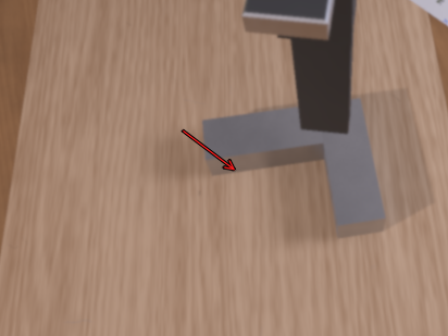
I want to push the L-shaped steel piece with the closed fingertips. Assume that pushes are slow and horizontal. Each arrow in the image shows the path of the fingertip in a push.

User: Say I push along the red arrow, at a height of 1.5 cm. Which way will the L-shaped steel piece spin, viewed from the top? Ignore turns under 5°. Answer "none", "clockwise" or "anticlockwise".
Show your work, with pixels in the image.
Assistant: The push goes from (183, 130) to (233, 169).
In the image, it goes mostly right.
The center of mass is at (309, 154). Projected to the push's height, it's at (308, 150).
The push's line passes below the center of mass.
Pushing right, below the center of mass, turns it counterclockwise.
Answer: anticlockwise
